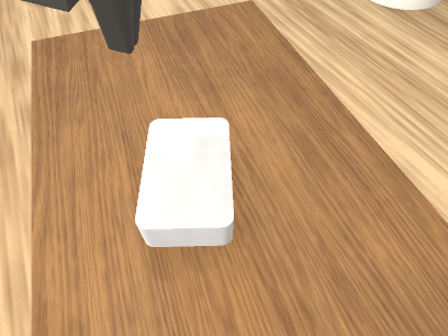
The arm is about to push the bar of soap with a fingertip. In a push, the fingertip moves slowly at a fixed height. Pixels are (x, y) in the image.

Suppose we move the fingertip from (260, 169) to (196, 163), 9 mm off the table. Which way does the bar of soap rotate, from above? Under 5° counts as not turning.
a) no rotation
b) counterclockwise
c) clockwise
b
